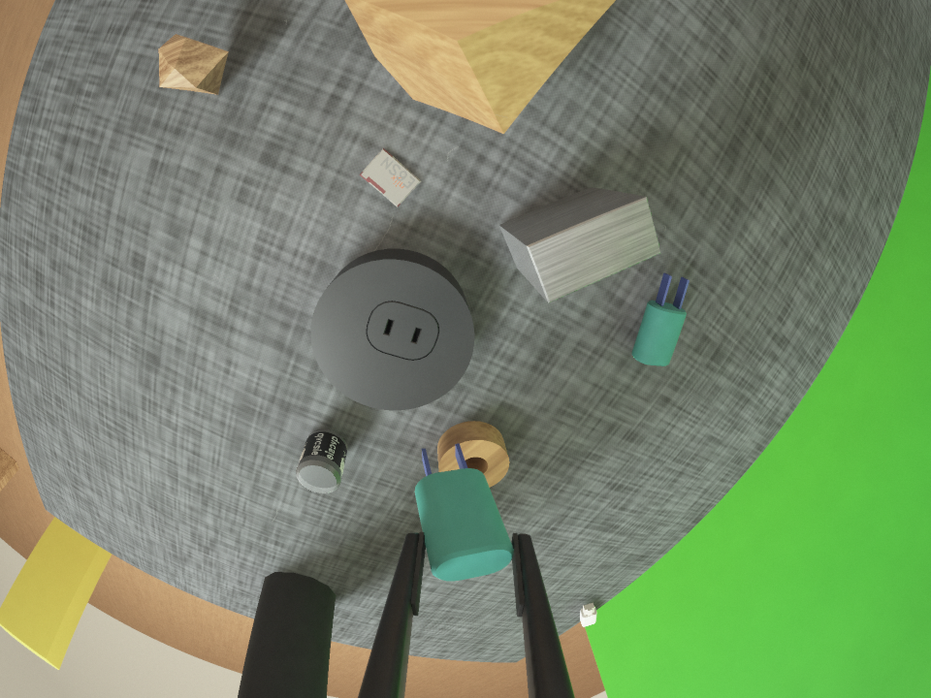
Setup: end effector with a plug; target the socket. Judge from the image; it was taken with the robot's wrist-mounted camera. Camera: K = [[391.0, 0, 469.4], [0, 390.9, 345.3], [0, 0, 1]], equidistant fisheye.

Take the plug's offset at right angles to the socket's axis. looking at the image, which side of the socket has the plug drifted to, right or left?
right
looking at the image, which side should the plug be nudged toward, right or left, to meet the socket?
left
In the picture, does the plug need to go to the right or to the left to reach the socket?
It needs to go to the left.
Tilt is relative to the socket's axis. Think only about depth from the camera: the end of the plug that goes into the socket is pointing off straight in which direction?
Toward the camera
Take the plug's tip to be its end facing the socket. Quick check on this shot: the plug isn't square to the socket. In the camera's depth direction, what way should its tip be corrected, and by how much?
Away from the camera, 2.3°
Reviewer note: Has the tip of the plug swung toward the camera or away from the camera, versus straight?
The tip has swung 2.3° toward the camera.
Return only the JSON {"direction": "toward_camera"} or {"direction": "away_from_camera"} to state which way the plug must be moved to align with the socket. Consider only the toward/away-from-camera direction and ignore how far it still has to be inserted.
{"direction": "toward_camera"}
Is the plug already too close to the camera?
No
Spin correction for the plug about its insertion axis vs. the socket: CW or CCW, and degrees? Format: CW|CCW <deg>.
CW 20.5
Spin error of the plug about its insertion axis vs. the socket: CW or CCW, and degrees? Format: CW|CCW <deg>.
CCW 20.5
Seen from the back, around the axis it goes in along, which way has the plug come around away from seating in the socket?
Counterclockwise
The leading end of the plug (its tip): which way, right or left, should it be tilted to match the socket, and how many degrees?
Right, 7.9°
